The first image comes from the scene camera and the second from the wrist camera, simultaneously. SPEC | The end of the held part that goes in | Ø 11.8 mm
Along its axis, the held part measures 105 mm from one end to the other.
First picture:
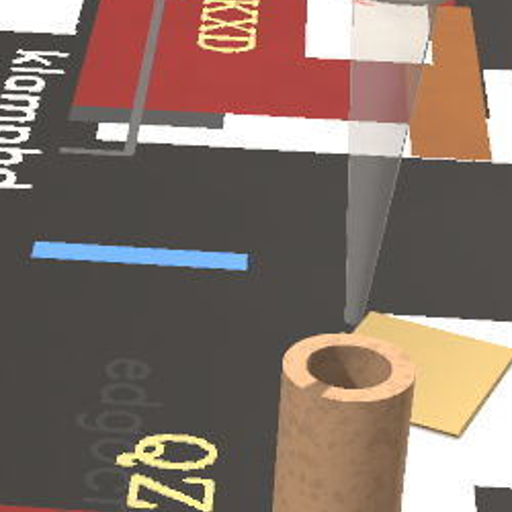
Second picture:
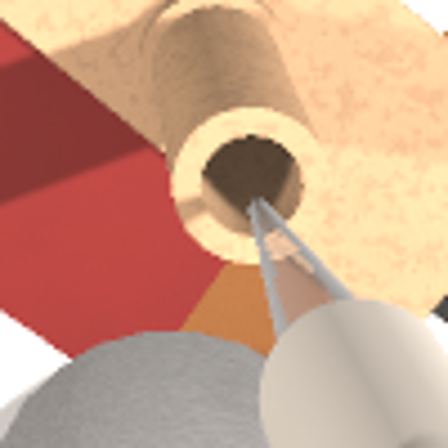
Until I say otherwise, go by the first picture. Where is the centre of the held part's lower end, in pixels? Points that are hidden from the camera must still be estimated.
x=353, y=321
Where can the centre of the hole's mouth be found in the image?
x=349, y=366
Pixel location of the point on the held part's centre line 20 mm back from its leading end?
x=370, y=192
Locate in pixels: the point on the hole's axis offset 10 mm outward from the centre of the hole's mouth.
x=354, y=306
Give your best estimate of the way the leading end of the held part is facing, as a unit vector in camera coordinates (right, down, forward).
[-0.07, 0.88, 0.46]
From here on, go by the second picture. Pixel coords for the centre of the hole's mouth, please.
x=252, y=185
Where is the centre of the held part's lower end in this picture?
x=258, y=209
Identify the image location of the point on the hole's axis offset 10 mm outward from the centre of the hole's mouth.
x=261, y=215
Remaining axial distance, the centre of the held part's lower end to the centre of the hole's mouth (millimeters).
7.6 mm
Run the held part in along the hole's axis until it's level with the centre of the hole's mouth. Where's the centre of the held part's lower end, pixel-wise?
x=252, y=186
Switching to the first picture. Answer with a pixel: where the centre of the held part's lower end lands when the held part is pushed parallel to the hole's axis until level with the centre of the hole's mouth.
x=349, y=366
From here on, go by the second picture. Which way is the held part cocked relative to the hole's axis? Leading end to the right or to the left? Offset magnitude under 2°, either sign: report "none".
Left
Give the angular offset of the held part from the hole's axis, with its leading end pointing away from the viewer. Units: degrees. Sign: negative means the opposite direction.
1
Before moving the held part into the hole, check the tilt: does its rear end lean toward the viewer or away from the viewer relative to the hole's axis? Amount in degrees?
Toward, 1°
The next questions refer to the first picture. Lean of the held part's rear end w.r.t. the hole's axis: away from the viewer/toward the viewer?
Away
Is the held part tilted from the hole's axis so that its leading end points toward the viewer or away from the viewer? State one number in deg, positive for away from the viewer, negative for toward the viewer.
-4
